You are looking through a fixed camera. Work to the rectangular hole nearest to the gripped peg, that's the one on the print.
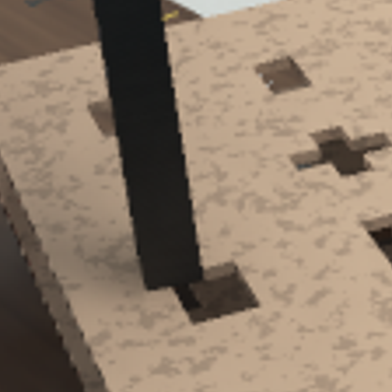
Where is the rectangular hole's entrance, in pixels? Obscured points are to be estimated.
(213, 292)
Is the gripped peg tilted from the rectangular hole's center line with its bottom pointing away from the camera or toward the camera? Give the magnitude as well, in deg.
3.5 deg toward
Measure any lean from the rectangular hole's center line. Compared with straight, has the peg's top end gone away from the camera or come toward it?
Away
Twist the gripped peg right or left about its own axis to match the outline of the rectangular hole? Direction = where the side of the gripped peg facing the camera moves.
right
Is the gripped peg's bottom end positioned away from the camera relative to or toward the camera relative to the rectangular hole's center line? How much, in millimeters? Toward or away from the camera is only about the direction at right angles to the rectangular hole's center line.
6.3 mm away
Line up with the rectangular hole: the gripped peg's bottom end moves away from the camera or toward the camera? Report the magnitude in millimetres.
6.3 mm toward
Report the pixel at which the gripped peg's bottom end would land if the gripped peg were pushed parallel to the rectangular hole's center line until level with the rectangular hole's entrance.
(171, 272)
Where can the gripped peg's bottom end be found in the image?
(170, 268)
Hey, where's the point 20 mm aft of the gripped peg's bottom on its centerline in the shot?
(145, 121)
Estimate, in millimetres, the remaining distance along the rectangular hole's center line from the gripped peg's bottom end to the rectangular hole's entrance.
0.5 mm
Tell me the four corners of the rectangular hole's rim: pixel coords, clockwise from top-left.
(166, 278), (233, 260), (261, 306), (192, 325)
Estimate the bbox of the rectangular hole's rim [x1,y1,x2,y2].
[166, 260, 261, 325]
